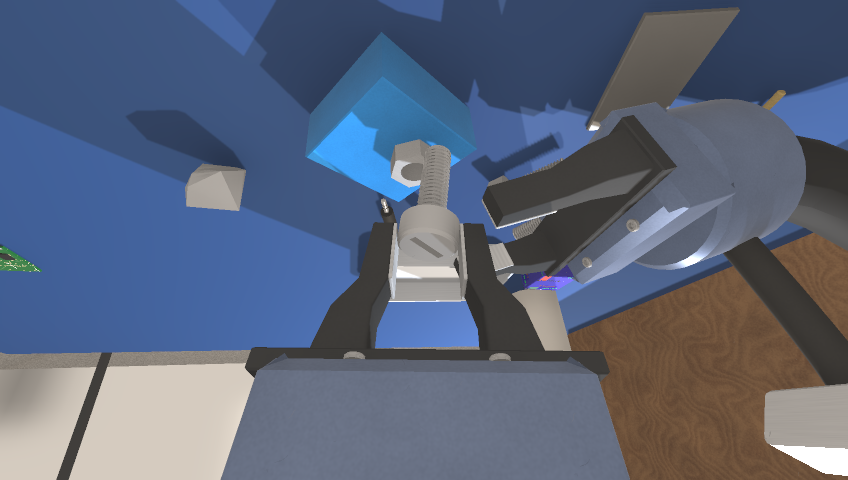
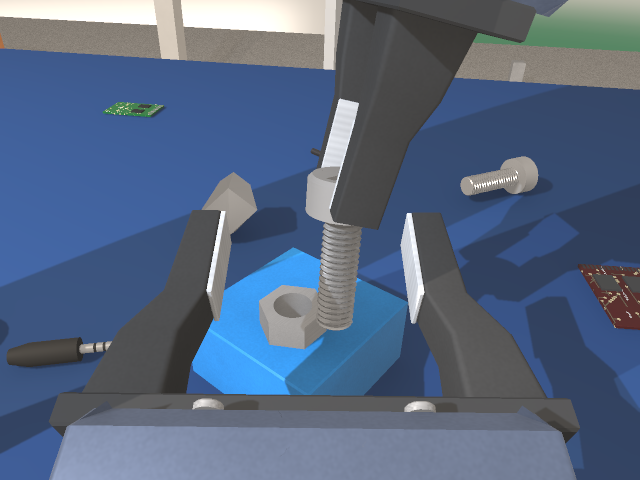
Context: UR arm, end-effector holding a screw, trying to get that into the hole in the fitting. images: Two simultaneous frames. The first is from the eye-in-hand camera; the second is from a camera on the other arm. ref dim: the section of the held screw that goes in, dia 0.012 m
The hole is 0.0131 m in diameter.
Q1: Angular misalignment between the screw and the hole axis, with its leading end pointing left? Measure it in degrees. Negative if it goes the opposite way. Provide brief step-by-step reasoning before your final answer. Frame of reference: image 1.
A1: Leading end at (438, 154)
30 mm back along its center line: (431, 208)
If it were straight, that would be at (444, 211)
The difference has a component of 12.9 px left
At about 2.52 px/mm, that's 12.9 / 2.52 = 5.1 mm
Its rear end leans asin(5.1 / 30) = 10° that way, so its leading end points right
Final answer: -10

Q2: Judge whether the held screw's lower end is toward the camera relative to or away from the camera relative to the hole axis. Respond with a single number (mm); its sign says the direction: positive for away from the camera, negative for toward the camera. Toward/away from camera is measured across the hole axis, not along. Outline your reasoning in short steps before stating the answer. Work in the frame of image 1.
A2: Image 1: leading end at (438, 154), hole at (414, 172)
Image 2: leading end at (333, 321), hole at (292, 305)
Let g be the gap along the axis, d the offset away from image 1's camera, and s the offset to the right in image 1
s ≈ 11.4 mm
In image 1 it looks -6.9 mm out along the axis: 0.77 g + 0.64 d - 0.03 s = -6.9
In image 2 it looks 13.2 mm across the axis (right is positive): -0.99 d + 0.13 s = 13.2
Solving: g = 1.3 mm, d = -11.8 mm
Final answer: -11.8

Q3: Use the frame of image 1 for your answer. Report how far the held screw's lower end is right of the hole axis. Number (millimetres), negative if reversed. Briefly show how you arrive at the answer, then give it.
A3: Leading end at (438, 154), hole at (414, 172)
Gap along the axis ≈ 1.2 mm
Pushed straight in, it lands at (437, 152)
Its miss has a component of 25.0 px right
Scale that way ≈ 2.19 px/mm
Offset = 25.0 / 2.19 = 11.4 mm
Final answer: 11.4

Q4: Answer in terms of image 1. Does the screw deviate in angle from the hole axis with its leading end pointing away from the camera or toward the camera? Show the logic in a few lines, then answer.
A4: Leading end at (438, 154)
30 mm back along its center line: (431, 208)
If it were straight, that would be at (444, 211)
The difference has a component of 3.2 px toward the camera
At about 1.39 px/mm, that's 3.2 / 1.39 = 2.3 mm
Its rear end leans asin(2.3 / 30) = 4° that way, so its leading end points away from the camera
Final answer: away
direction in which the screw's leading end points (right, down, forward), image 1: [0.10, -0.84, 0.53]
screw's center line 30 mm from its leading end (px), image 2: (341, 234)
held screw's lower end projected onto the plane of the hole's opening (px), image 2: (333, 324)

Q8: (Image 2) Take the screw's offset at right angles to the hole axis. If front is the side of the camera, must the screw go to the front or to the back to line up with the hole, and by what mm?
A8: To the back, 9.1 mm.

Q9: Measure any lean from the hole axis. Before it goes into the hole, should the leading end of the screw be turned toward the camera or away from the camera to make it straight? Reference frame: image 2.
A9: away

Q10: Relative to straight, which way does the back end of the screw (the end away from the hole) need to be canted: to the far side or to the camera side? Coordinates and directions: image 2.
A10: Camera side
